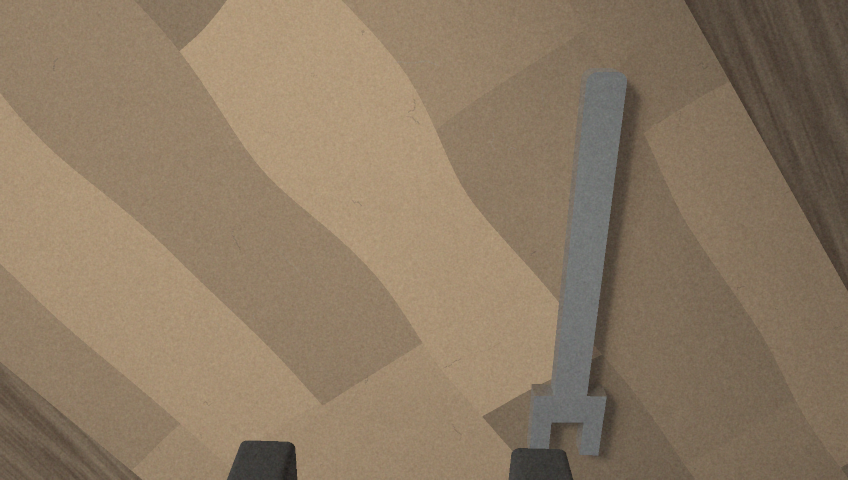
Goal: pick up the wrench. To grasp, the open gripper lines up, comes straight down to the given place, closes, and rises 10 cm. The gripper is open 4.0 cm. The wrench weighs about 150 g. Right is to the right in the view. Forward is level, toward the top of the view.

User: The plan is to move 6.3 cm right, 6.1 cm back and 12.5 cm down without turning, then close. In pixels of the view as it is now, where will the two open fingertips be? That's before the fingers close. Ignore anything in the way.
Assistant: (522, 361) and (621, 363)

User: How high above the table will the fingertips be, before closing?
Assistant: 0.5 cm

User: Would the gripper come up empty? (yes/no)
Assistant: no

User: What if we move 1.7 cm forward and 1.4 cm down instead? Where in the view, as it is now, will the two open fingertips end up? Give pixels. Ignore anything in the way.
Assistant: (303, 347) and (505, 353)

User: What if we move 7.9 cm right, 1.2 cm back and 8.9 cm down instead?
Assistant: (597, 297) and (721, 301)
